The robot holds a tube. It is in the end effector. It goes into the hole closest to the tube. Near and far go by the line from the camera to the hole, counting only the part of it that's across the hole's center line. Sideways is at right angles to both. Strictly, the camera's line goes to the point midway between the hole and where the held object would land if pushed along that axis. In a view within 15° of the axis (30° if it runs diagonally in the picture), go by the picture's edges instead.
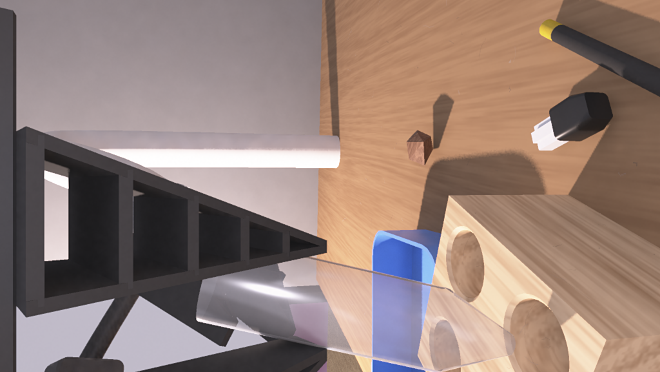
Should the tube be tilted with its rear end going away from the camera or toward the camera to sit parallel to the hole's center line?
Toward
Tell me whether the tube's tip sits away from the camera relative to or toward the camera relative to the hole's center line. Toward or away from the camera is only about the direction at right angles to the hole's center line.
Away
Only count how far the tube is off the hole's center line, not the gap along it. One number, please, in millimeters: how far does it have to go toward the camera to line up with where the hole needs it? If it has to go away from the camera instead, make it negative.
+1.3 mm
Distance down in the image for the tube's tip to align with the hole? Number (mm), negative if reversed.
0.5
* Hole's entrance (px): (532, 344)
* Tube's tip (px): (510, 344)
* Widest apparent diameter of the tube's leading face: 21 px
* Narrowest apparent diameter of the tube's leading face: 10 px
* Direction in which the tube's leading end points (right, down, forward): [0.97, 0.23, 0.06]
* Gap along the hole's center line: 6.6 mm
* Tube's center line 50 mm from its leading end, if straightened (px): (346, 359)
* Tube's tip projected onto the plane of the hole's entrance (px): (529, 342)
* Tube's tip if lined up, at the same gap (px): (513, 346)
